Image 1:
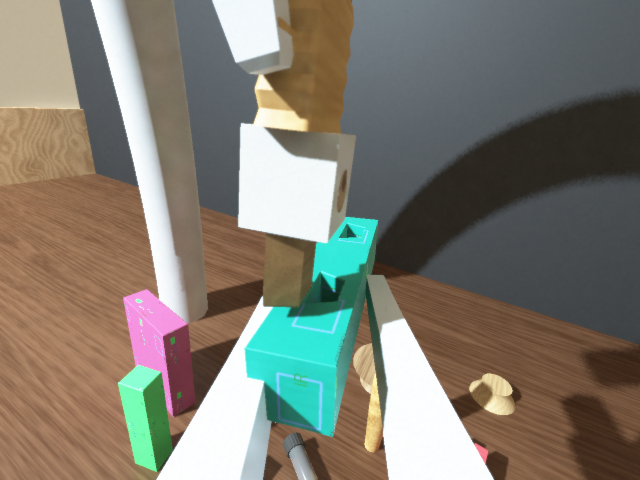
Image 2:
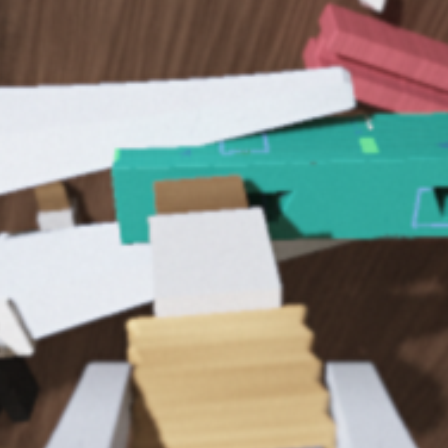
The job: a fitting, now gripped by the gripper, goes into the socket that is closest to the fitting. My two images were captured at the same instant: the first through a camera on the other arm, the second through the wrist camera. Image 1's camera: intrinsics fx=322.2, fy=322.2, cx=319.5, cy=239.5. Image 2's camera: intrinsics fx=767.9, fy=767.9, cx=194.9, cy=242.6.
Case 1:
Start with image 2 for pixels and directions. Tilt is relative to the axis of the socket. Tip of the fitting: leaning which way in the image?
Left
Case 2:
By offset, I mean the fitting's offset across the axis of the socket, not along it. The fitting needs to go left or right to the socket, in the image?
Right
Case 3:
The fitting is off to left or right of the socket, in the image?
Left
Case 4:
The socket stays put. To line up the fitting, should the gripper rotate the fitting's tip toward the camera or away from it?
Rotate the tip 4° away from the camera.
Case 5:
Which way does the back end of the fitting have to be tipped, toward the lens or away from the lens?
Toward the lens
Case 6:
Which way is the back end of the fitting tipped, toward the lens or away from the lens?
Away from the lens
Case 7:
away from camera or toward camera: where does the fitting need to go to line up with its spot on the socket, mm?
away from camera, 7.2 mm
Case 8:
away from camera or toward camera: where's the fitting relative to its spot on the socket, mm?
toward camera, 7.2 mm
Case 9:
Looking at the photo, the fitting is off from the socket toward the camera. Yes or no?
Yes
